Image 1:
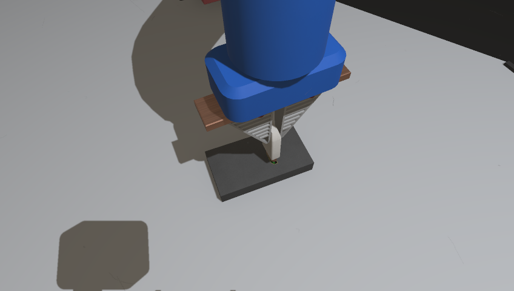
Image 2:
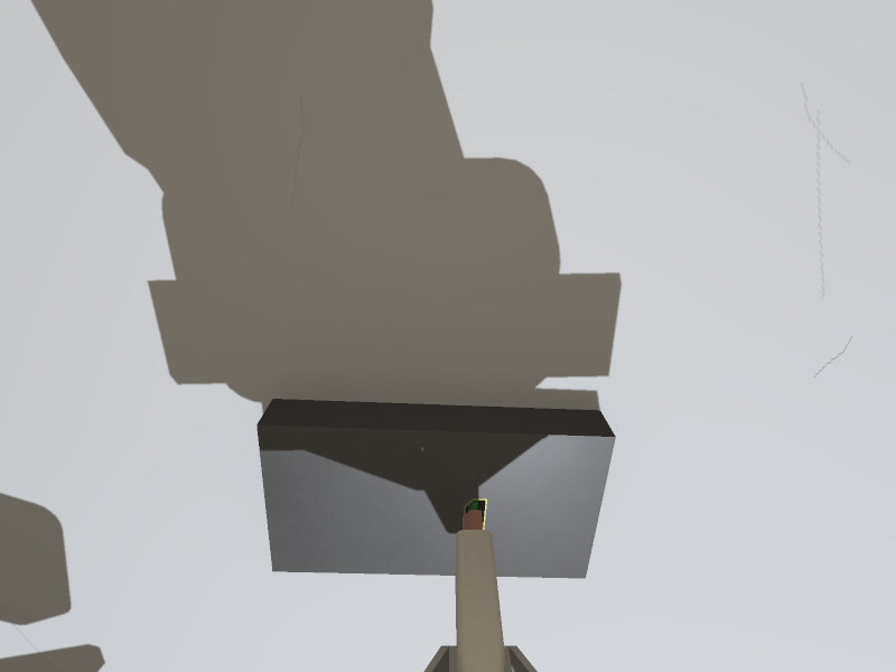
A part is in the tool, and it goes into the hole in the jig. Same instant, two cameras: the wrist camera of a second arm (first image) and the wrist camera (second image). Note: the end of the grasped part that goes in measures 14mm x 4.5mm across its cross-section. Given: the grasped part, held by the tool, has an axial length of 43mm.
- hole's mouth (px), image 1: (271, 157)
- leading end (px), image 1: (270, 155)
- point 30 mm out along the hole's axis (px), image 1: (272, 137)
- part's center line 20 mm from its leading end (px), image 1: (271, 142)
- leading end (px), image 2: (471, 531)
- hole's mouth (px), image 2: (473, 522)
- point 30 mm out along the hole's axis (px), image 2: (484, 629)
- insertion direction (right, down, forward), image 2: [-0.02, -0.38, 0.92]
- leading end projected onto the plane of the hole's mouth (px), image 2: (470, 521)
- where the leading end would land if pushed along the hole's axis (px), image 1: (270, 157)
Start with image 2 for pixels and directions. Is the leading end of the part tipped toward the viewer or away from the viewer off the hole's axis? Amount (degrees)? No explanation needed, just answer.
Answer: 0°
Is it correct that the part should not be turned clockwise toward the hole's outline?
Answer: No
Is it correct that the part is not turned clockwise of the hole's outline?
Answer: Yes
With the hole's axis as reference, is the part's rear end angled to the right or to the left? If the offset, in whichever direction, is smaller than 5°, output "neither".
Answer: neither
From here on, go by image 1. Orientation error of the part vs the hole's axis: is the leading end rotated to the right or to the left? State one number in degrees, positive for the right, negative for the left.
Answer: +1
